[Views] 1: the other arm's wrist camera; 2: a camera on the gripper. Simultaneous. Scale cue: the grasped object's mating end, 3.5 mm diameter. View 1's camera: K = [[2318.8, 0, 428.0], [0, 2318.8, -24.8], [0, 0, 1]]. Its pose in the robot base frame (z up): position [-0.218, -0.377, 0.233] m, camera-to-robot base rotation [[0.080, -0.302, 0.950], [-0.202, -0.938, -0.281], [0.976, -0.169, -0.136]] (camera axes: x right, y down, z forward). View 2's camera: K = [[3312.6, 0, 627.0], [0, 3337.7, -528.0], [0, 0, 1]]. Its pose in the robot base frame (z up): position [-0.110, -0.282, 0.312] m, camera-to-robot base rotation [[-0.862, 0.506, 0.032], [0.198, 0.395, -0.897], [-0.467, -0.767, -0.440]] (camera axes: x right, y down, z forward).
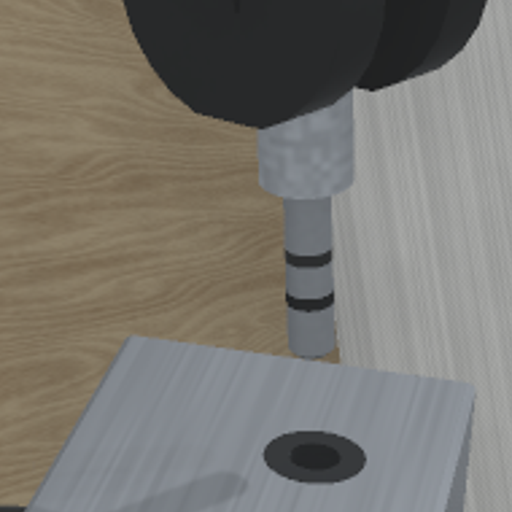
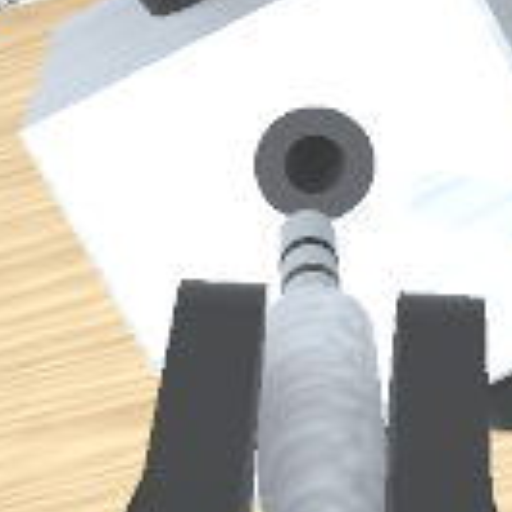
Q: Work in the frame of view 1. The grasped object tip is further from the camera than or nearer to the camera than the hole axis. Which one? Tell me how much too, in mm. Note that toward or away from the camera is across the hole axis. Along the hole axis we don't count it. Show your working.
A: View 1: leading end at (311, 351), hole at (314, 457)
View 2: leading end at (306, 232), hole at (314, 164)
Let g be the gap along the axis, d the offset away from view 1's camera, and s the offset to the right in view 1
s ≈ -0.8 mm
In view 1 it looks 7.6 mm out along the axis: 0.87 g + 0.5 d = 7.6
In view 2 it looks -0.1 mm across the axis (right is positive): -0.75 d - 0.66 s = -0.1
Solving: g = 8.3 mm, d = 0.8 mm
Final answer: Further, 0.8 mm
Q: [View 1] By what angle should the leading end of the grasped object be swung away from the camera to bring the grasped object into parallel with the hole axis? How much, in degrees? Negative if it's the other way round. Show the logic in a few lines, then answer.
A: Leading end at (311, 351)
10 mm back along its center line: (308, 229)
If it were straight, that would be at (321, 228)
The difference has a component of 1.0 px nearer to the camera
At about 5.69 px/mm, that's 1.0 / 5.69 = 0.2 mm
Its back end leans asin(0.2 / 10) = 1° that way, so its leading end points further from the camera
Final answer: -1
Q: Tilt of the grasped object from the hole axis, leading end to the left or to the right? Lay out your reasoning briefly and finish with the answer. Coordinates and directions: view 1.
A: Leading end at (311, 351)
10 mm back along its center line: (308, 229)
If it were straight, that would be at (321, 228)
The difference has a component of 12.7 px to the left
At about 13.7 px/mm, that's 12.7 / 13.7 = 0.9 mm
Its back end leans asin(0.9 / 10) = 5° that way, so its leading end points to the right
Final answer: Right
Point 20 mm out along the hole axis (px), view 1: (333, 213)
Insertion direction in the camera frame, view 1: [-0.08, 0.95, 0.31]
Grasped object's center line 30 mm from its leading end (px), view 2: (324, 487)
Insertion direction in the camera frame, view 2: [-0.06, -0.16, 0.99]
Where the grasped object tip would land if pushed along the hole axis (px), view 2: (311, 182)
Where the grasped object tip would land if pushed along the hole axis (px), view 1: (304, 450)
